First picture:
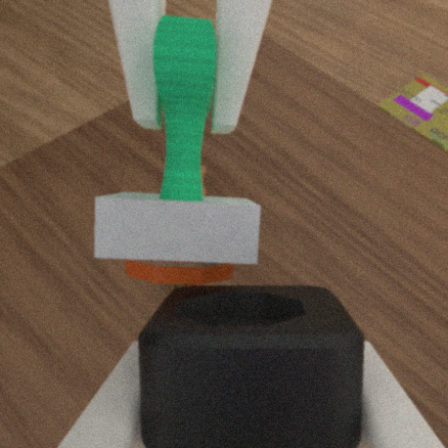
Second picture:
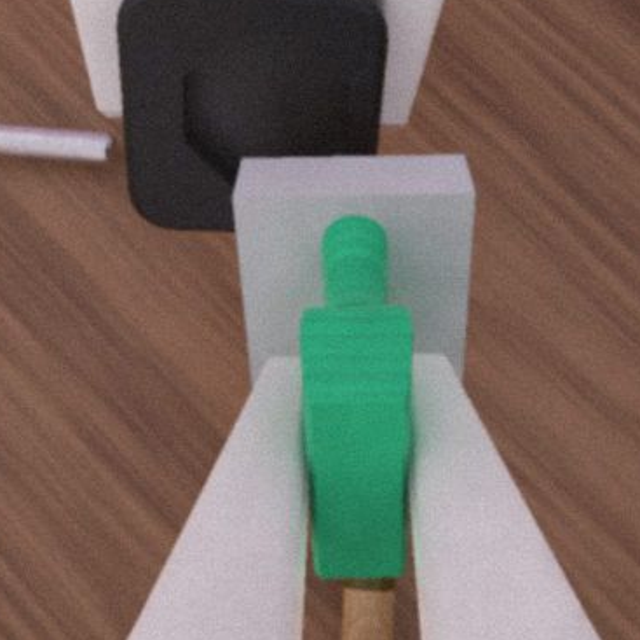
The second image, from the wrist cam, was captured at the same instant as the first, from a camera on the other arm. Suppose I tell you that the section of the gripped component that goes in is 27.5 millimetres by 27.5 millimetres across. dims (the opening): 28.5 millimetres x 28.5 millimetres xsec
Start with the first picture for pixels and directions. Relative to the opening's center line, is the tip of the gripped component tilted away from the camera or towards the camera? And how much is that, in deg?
Away, 0.3°

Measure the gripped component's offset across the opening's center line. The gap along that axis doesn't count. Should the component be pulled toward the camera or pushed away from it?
pulled

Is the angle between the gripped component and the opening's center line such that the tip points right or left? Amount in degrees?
Left, 3.2°

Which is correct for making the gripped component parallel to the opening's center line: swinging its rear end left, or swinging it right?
Left
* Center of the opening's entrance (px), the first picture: (240, 307)
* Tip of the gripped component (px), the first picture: (180, 273)
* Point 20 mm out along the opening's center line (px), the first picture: (240, 219)
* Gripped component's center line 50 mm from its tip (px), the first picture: (187, 81)
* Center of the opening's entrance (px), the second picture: (266, 115)
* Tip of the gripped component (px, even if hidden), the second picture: (354, 237)
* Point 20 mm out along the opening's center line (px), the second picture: (263, 167)
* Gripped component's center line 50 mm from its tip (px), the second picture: (357, 432)
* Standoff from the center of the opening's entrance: 3.4 mm
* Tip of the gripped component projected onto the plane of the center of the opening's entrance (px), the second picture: (353, 228)
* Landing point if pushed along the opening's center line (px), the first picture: (180, 286)

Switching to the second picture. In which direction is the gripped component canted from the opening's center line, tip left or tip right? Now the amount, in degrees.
Right, 3.2°

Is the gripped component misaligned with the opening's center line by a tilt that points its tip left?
No

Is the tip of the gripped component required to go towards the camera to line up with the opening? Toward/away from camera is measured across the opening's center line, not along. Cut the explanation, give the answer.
Yes
